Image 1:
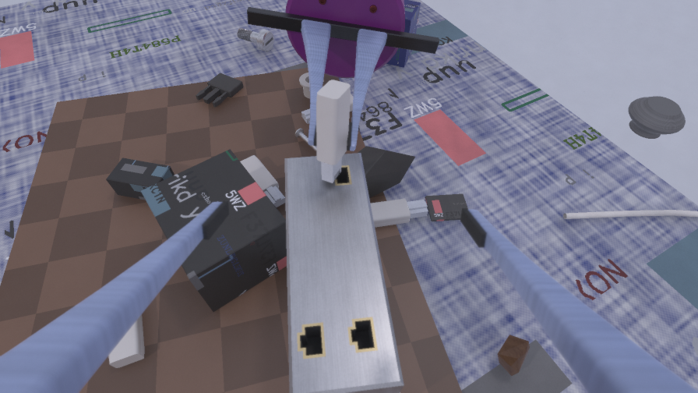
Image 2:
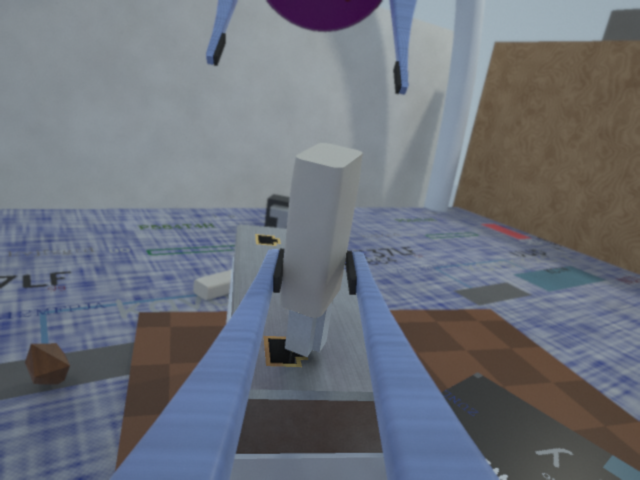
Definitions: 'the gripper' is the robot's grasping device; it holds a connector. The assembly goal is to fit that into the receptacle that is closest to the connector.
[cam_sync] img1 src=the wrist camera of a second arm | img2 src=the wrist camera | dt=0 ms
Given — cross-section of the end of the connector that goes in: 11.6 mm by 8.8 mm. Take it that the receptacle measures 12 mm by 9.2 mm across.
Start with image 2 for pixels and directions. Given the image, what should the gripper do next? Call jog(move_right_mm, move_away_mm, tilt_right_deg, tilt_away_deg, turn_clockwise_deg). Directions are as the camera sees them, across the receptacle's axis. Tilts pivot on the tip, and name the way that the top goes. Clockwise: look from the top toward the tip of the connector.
jog(-5.8, -2.9, 1, 9, -31)
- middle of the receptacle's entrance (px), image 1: (342, 175)
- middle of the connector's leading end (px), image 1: (331, 175)
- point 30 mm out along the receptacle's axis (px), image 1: (342, 137)
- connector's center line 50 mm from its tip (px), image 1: (333, 95)
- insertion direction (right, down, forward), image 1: [-0.02, 0.60, 0.80]
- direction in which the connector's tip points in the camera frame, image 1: [-0.05, 0.72, 0.69]
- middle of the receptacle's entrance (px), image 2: (281, 350)
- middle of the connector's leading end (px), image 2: (304, 340)
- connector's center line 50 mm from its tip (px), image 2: (328, 169)
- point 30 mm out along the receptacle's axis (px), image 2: (296, 248)
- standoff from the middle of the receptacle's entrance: 2 mm
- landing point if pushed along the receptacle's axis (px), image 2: (303, 348)
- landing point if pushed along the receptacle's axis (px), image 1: (331, 178)
